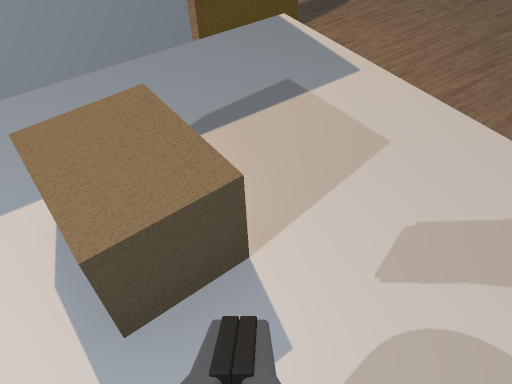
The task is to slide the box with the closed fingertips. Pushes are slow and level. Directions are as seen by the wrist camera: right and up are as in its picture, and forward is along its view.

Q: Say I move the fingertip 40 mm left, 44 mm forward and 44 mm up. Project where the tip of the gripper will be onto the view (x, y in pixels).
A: (152, 208)

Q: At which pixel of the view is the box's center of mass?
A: (134, 198)

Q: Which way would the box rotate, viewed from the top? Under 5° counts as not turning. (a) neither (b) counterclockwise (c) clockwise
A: a
